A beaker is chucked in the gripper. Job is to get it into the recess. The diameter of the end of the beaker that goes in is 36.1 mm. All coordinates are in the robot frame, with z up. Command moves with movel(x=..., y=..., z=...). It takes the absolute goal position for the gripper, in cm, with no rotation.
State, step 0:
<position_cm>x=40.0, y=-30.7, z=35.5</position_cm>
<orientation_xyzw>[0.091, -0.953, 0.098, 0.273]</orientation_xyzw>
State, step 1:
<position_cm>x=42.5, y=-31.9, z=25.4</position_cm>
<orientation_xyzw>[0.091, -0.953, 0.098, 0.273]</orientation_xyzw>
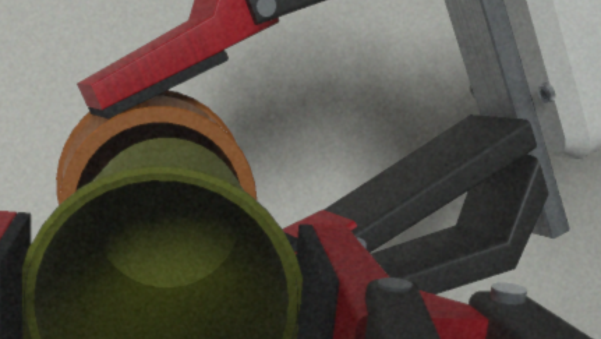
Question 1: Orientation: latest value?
[0.091, -0.953, 0.098, 0.273]
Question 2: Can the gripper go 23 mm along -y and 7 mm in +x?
movel(x=43.2, y=-34.2, z=25.4)
